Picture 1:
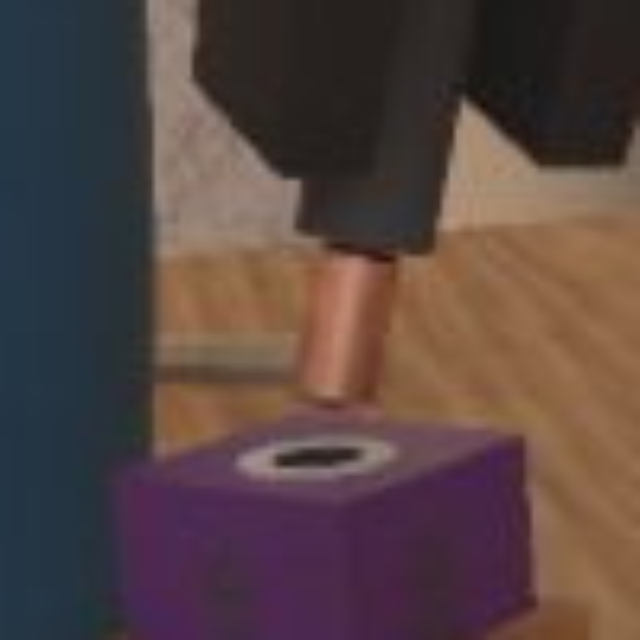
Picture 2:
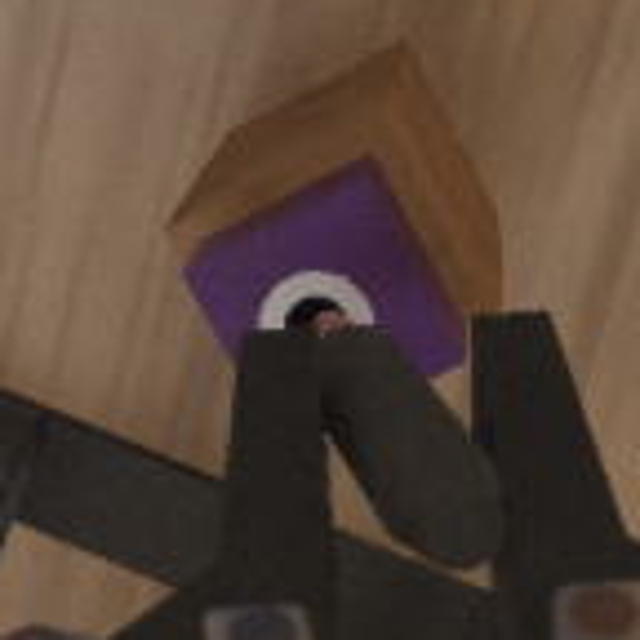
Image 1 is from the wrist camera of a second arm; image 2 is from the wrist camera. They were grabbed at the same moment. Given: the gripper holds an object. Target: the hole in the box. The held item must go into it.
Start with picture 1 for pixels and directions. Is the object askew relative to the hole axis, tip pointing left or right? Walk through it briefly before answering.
Tip at [332, 407]
20 mm back along its center line: [388, 108]
If it were straight, that would be at [307, 105]
The difference has a component of 80.4 px right
At about 15.39 px/mm, that's 80.4 / 15.39 = 5.2 mm
Its back end leans asin(5.2 / 20) = 15° that way, so its tip points left
Answer: Left

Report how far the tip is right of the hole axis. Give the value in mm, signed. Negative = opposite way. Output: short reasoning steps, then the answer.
Tip at [332, 407], hole at [317, 457]
Gap along the axis ≈ 3.2 mm
Pushed straight in, it lands at [336, 454]
Its miss has a component of 19.3 px right
Scale that way ≈ 15.06 px/mm
Offset = 19.3 / 15.06 = 1.3 mm
Answer: 1.3

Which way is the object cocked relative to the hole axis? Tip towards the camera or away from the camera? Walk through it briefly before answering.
If it were straight, the object would be seen about 78° from end-on
It's seen about 83° from end-on
Its back end leans 83 - 78 = 5° away from the camera, so its tip points towards the camera
Answer: Towards

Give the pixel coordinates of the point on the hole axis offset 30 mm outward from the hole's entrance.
[278, 1]

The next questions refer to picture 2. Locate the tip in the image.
[328, 338]

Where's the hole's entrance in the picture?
[316, 327]

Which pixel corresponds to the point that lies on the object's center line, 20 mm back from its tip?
[377, 408]

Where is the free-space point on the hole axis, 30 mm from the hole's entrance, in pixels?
[286, 433]

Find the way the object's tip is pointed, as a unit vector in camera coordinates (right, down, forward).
[-0.18, -0.28, 0.94]

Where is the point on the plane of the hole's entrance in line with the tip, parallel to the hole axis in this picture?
[331, 328]
